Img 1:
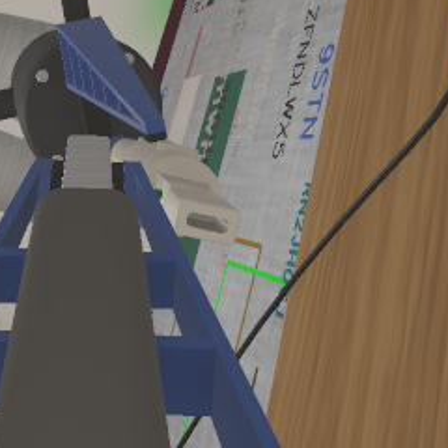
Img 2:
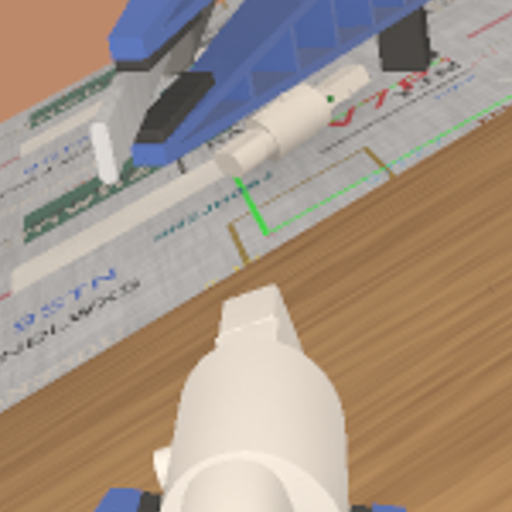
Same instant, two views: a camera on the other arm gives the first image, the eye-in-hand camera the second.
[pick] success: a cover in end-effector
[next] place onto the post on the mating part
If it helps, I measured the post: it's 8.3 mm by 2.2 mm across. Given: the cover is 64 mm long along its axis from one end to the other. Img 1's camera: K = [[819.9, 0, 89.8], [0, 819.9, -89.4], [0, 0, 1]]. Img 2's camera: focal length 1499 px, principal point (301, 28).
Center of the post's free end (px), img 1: (88, 141)
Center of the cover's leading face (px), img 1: (207, 222)
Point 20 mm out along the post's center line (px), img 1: (89, 116)
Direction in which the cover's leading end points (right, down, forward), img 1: [0.14, -0.10, -0.98]
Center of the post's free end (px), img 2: (103, 153)
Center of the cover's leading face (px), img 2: (267, 338)
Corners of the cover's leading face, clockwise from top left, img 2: (222, 300), (276, 282), (312, 374), (259, 393)
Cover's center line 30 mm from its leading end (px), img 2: (260, 457)
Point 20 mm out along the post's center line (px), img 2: (66, 233)
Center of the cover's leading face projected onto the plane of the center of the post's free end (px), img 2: (272, 314)
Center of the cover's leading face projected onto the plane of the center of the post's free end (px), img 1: (211, 233)
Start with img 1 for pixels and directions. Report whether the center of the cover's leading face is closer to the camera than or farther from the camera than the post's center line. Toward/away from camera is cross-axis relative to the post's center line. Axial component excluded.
Farther
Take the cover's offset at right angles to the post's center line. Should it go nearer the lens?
Yes
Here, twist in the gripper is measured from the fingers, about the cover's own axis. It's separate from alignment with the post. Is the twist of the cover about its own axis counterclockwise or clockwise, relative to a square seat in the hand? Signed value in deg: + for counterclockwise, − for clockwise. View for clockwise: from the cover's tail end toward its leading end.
24
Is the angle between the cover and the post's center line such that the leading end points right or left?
Right
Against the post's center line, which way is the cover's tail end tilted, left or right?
Left
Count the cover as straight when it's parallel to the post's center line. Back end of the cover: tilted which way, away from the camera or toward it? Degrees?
Away from the camera, 4°
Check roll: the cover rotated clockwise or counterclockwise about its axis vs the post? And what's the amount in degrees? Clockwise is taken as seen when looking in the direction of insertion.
Counterclockwise, 12°
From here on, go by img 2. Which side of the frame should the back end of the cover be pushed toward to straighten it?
Left
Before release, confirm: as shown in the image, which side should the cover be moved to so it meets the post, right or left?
Left
